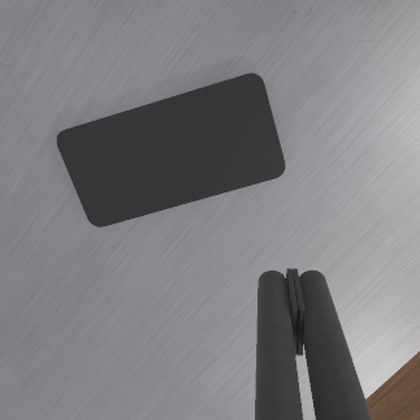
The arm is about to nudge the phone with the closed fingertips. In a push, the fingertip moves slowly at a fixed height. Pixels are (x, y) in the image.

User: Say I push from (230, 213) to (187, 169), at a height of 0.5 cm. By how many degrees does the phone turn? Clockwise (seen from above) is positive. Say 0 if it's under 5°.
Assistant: 0
